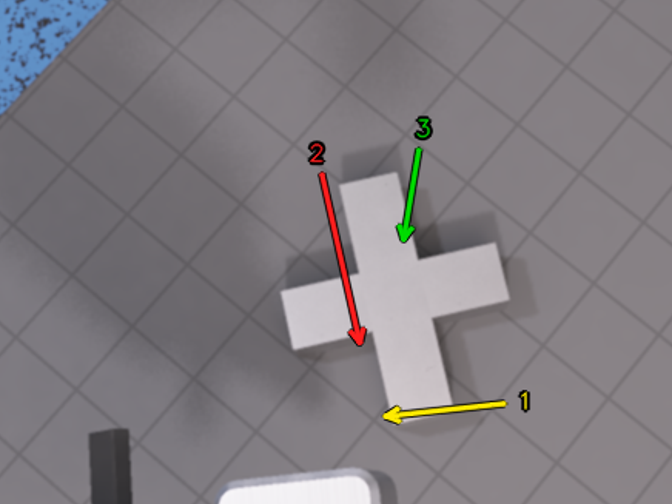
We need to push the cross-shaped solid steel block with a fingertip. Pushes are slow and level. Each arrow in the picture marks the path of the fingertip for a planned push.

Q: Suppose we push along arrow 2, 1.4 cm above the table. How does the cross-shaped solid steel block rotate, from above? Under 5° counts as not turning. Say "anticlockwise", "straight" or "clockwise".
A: anticlockwise
